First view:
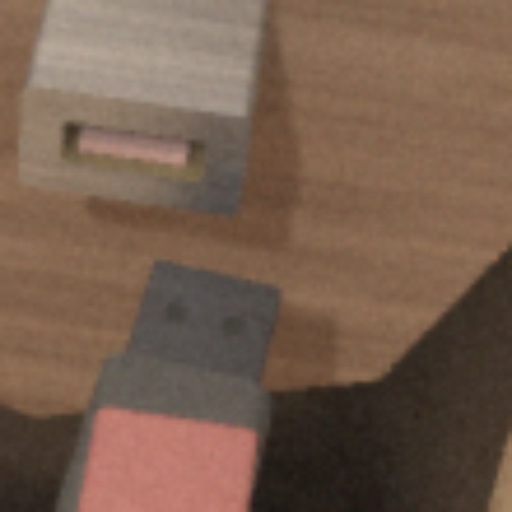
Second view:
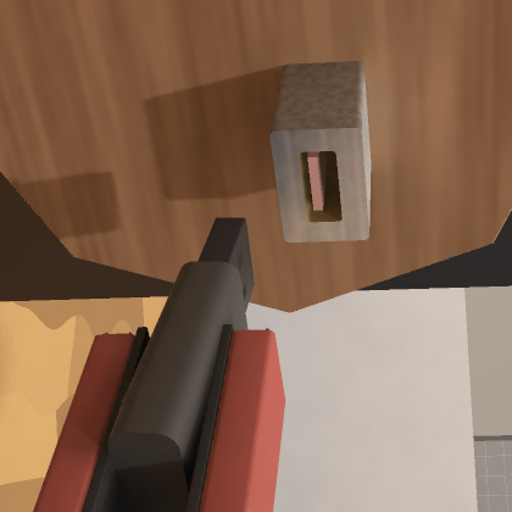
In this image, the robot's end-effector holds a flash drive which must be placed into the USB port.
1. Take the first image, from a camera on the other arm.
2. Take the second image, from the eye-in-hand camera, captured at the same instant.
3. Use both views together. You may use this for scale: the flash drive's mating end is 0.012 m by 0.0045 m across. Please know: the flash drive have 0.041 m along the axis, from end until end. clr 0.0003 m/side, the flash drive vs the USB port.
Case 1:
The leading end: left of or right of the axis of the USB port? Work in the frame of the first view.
right

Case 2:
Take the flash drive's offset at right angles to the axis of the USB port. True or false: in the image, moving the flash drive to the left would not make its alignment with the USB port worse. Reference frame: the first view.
True

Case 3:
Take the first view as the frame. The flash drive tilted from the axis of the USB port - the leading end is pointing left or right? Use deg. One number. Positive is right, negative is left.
+6

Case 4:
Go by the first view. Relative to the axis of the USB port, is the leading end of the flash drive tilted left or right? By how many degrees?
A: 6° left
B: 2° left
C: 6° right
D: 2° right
C

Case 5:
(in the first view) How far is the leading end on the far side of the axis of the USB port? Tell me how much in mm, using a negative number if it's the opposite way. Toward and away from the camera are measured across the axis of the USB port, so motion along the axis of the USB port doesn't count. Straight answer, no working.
+13

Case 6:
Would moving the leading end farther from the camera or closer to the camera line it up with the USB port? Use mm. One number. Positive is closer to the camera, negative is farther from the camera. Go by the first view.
+13

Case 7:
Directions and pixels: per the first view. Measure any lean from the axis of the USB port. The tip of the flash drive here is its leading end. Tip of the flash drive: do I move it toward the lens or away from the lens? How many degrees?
Away from the lens, 4°
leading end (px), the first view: [217, 286]
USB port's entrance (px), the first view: [132, 152]
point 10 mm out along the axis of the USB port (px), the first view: [115, 234]
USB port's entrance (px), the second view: [321, 187]
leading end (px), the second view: [235, 251]
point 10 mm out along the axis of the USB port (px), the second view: [316, 234]
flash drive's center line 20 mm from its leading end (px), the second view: [200, 347]
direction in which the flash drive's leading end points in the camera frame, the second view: [0.10, -0.43, 0.90]
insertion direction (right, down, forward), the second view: [0.02, -0.52, 0.85]
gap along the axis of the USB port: 2 mm
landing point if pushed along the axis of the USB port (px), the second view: [238, 239]
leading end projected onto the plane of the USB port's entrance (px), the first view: [220, 266]
